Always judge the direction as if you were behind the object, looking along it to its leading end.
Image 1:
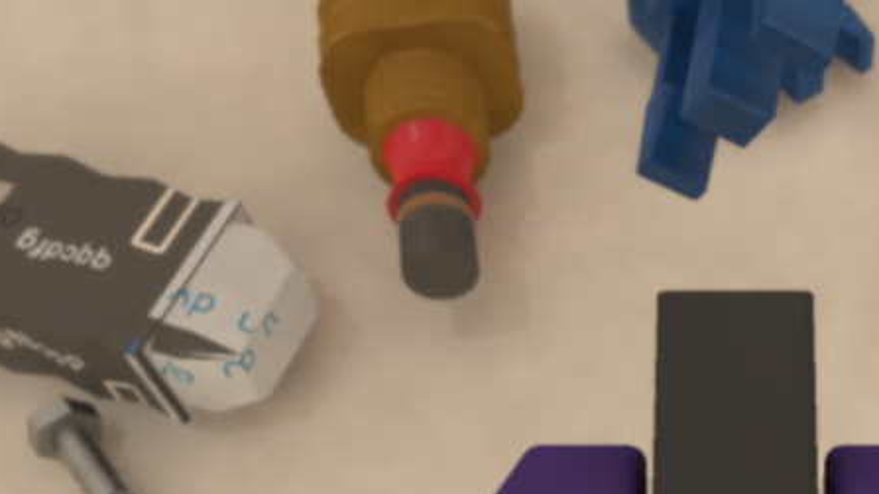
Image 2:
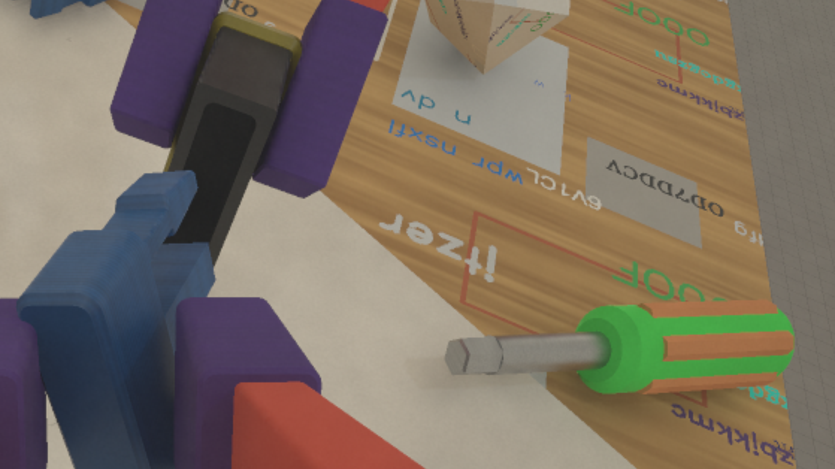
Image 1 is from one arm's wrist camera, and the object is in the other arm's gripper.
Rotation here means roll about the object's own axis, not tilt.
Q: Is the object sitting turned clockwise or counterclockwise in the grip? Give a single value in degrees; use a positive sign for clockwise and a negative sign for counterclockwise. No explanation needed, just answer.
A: -15.1
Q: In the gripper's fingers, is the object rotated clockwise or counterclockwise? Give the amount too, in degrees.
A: 15.1 degrees counterclockwise
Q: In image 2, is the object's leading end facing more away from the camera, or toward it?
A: Away
